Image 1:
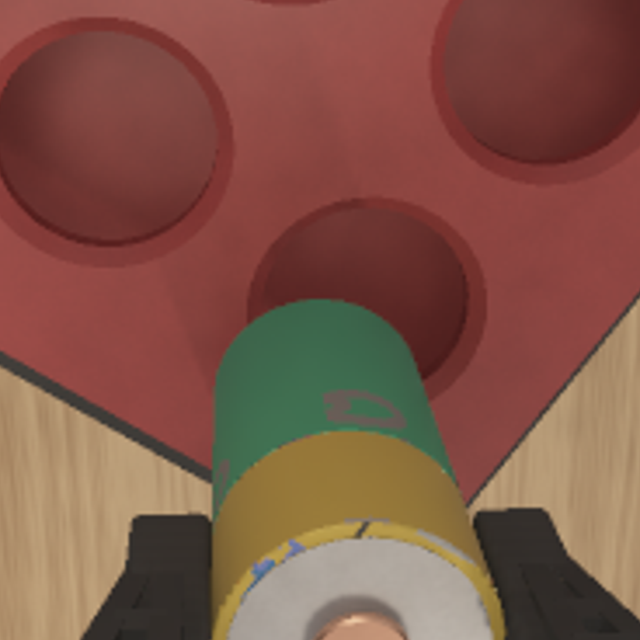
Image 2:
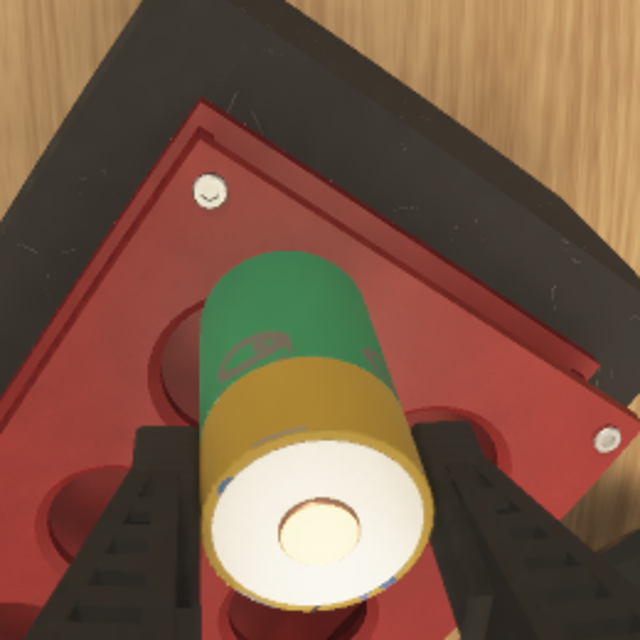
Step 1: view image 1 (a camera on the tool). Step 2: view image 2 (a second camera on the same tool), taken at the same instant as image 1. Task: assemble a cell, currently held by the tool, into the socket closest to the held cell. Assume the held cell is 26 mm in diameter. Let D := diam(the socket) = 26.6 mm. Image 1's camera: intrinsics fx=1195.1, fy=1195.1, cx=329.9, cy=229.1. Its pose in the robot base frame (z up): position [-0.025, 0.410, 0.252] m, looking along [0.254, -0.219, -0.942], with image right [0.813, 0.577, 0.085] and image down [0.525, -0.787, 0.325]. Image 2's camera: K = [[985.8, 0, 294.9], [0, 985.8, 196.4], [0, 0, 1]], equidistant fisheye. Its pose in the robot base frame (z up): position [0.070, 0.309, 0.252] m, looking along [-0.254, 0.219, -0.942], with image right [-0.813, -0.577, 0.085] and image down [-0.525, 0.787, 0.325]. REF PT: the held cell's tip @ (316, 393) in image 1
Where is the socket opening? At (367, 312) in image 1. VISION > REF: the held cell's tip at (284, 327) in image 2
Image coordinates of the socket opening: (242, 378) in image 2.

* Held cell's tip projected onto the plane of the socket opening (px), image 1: (315, 386)
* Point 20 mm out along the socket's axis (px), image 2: (248, 447)
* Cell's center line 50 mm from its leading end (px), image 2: (318, 528)
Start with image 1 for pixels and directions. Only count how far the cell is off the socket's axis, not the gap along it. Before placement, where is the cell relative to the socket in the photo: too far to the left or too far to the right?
It's too far to the left.
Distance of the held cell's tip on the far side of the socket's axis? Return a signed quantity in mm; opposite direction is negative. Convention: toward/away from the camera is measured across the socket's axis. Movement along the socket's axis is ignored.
8.4
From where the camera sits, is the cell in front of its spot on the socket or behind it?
behind
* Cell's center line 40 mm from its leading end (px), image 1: (348, 584)
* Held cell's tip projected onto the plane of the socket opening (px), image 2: (283, 321)
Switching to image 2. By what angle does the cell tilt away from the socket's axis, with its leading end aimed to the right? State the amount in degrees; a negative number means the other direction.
0.0
